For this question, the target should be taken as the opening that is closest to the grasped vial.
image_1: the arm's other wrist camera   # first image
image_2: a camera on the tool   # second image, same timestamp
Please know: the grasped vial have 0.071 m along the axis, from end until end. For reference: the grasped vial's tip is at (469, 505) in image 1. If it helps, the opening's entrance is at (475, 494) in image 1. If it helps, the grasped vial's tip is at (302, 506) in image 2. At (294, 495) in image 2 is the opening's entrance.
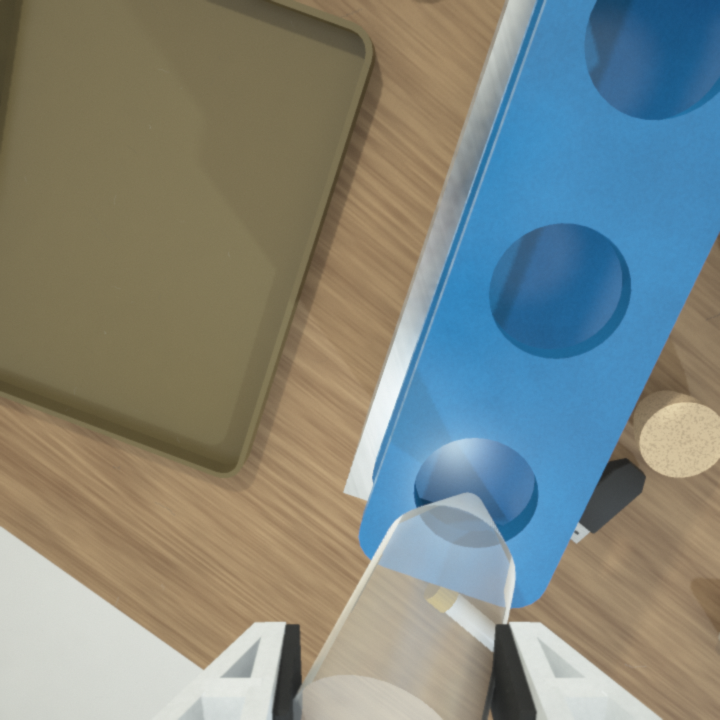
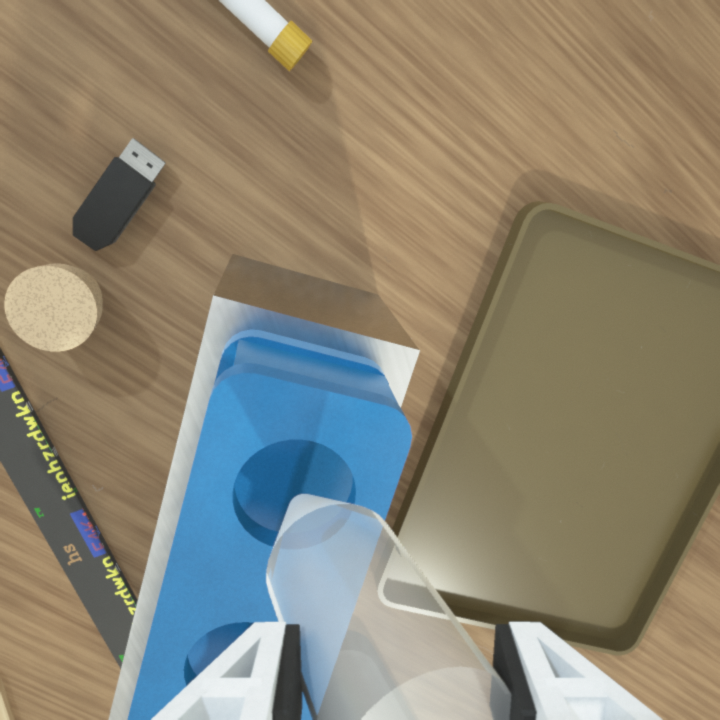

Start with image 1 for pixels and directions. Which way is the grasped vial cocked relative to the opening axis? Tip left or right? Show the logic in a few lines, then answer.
Tip at (469, 505)
50 mm back along its center line: (414, 653)
If it were straight, that would be at (479, 662)
The difference has a component of 64.5 px left
At about 6.07 px/mm, that's 64.5 / 6.07 = 10.6 mm
Its back end leans asin(10.6 / 50) = 12° that way, so its tip points right
=> right
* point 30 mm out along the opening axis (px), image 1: (481, 569)
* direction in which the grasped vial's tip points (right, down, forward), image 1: [0.33, -0.29, 0.90]
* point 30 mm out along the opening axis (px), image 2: (298, 569)
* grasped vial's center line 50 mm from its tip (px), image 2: (377, 649)
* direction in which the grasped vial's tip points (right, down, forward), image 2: [-0.33, -0.27, 0.90]
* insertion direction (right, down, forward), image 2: [-0.12, -0.29, 0.95]
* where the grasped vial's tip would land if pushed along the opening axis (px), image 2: (301, 495)
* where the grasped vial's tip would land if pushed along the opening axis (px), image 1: (468, 494)
